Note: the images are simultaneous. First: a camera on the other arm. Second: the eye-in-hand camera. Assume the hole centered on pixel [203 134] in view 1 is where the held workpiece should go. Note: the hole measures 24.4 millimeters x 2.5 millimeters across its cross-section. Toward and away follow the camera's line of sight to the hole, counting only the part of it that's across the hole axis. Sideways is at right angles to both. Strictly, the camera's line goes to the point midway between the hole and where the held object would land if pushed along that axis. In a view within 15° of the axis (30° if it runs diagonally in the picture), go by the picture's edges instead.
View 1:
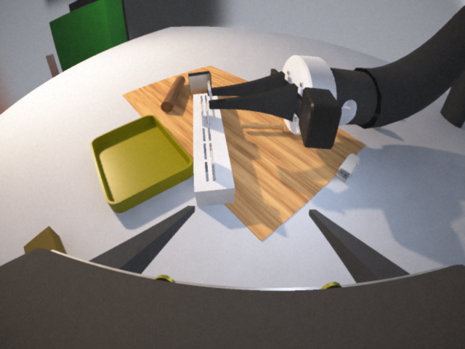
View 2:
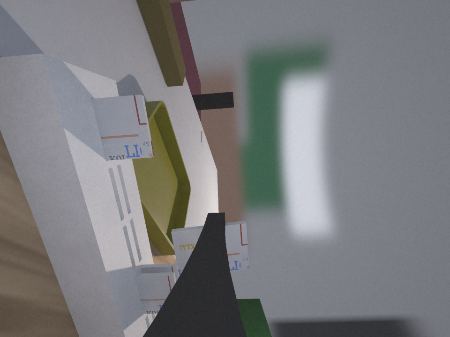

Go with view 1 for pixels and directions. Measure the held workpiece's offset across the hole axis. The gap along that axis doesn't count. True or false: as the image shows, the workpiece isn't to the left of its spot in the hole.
True
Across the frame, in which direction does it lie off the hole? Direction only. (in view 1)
right
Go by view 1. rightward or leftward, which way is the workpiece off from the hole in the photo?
rightward
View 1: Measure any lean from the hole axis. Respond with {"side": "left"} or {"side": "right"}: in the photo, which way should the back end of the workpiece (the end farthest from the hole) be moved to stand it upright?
{"side": "right"}
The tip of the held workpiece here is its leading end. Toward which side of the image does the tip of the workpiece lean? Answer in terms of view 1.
Right
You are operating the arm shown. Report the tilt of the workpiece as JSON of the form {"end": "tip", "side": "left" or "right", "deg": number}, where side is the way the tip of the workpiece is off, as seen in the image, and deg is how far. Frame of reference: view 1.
{"end": "tip", "side": "right", "deg": 6}
